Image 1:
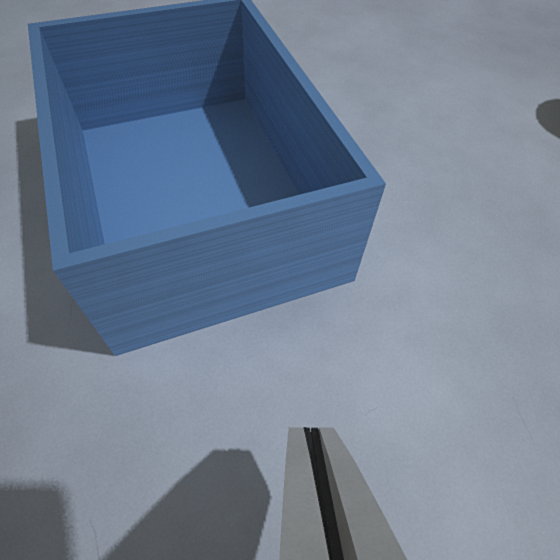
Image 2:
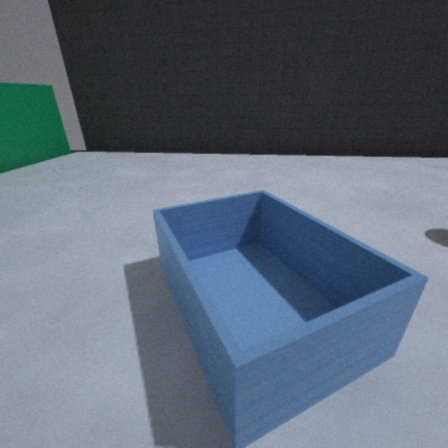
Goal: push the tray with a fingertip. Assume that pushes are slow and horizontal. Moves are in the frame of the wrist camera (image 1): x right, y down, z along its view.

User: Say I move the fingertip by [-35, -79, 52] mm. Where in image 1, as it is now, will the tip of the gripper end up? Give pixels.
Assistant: [199, 173]

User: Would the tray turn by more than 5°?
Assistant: No

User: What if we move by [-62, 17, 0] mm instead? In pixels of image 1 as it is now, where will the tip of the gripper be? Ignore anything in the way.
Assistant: [44, 529]

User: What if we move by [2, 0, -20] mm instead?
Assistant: [325, 500]
